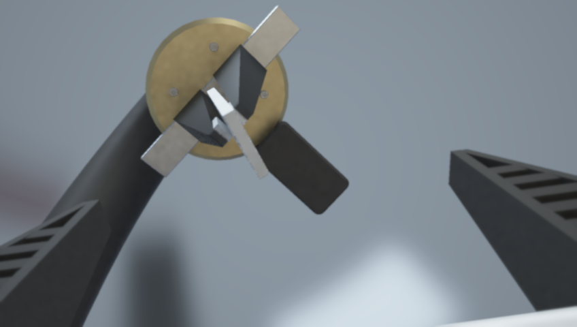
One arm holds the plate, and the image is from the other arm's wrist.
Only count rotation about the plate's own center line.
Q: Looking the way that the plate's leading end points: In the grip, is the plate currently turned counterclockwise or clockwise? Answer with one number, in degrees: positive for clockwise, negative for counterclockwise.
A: -19
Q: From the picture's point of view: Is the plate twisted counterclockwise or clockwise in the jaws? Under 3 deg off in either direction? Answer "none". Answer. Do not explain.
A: clockwise
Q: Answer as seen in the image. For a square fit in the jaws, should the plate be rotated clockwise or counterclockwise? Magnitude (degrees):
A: 19 deg counterclockwise
